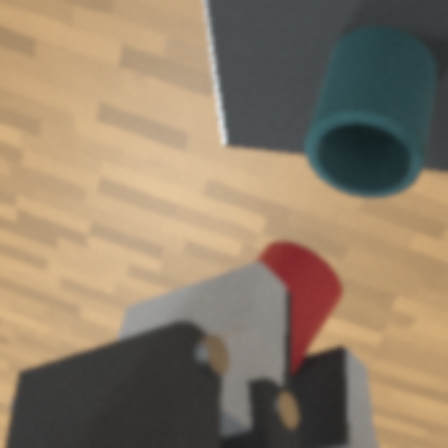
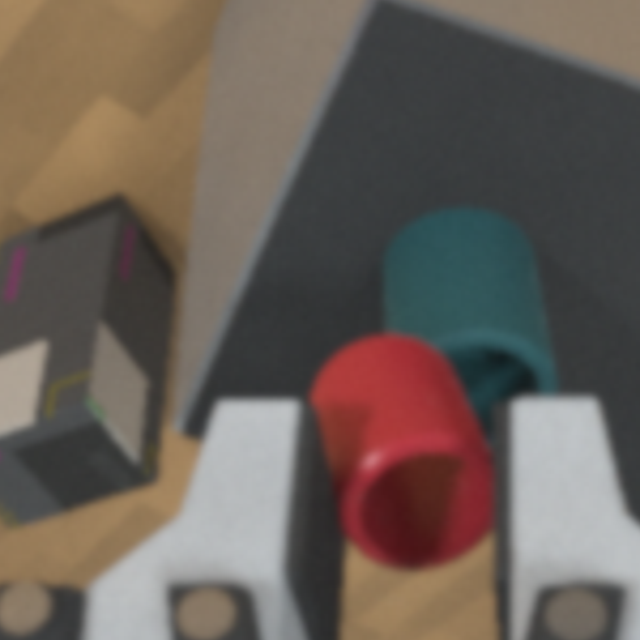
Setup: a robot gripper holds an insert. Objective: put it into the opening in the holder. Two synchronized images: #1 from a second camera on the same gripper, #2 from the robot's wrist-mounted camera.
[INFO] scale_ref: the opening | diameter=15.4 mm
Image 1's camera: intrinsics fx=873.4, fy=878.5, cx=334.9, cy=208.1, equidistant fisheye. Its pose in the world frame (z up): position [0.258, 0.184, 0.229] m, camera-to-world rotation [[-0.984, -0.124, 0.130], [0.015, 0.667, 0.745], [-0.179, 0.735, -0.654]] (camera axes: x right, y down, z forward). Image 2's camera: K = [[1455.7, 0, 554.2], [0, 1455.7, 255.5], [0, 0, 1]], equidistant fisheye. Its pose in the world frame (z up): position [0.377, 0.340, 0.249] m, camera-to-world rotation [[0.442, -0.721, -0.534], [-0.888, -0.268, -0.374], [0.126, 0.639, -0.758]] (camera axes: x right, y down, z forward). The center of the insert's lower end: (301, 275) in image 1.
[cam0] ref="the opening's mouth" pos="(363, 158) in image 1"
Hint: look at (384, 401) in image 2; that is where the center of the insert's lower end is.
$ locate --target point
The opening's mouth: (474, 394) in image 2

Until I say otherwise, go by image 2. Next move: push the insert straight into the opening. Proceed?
Not yet. Tilt the insert's rear end 9° left and 14° farther from the camera, pivoting on its leading end. Move the insert 9.6 mm right and 13.7 mm farther from the camera. Then guide it straight in.
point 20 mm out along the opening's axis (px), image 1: (341, 256)
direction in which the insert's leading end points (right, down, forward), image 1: [0.46, -0.64, 0.61]
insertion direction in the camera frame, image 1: [0.18, -0.74, 0.65]
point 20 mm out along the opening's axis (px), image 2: (490, 529)
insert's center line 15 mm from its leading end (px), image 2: (414, 481)
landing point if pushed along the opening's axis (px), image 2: (379, 314)
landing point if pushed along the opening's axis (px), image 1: (317, 214)
